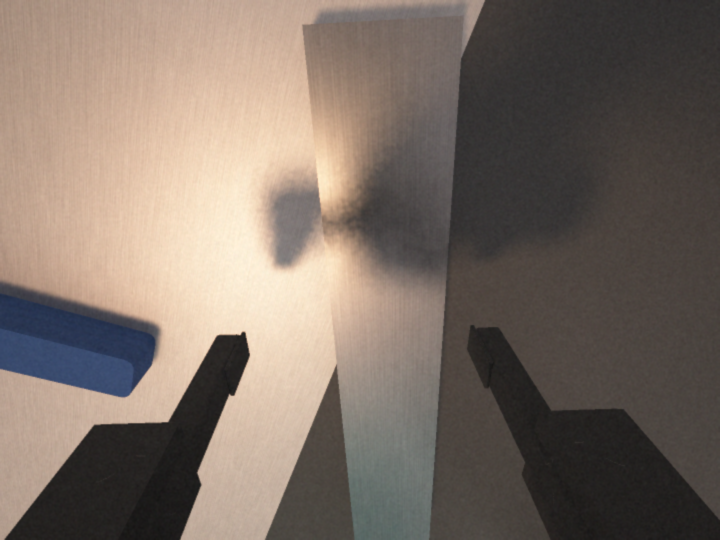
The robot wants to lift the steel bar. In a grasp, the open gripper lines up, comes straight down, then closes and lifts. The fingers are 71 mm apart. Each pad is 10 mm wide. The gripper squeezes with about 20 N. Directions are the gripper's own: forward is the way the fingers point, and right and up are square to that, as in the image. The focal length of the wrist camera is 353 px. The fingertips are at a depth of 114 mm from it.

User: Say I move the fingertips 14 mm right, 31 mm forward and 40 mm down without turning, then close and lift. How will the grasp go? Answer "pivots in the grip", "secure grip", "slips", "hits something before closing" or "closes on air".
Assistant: secure grip

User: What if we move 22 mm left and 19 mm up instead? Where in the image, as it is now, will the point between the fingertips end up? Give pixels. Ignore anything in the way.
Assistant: [282, 290]

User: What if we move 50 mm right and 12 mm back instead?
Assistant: [529, 360]
